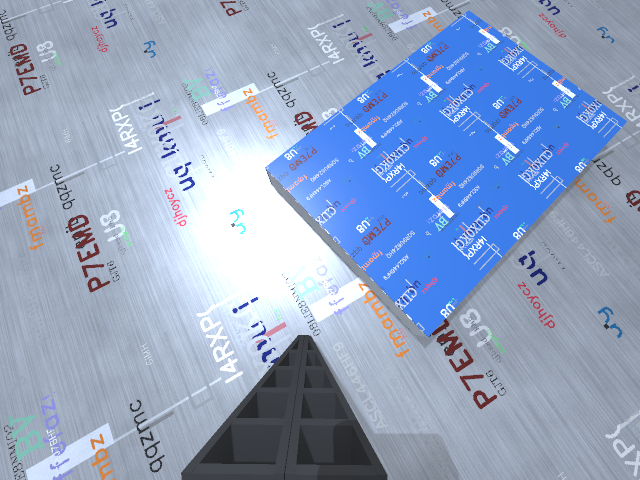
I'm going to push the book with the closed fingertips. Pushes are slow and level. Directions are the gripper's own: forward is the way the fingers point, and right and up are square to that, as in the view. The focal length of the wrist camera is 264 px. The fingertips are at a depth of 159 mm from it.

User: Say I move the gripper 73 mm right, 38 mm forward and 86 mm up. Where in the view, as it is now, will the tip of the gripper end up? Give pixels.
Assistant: [413, 204]

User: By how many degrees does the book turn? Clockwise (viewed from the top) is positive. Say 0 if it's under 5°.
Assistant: 0

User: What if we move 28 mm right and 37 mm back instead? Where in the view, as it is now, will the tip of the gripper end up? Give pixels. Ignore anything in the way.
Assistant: [361, 393]
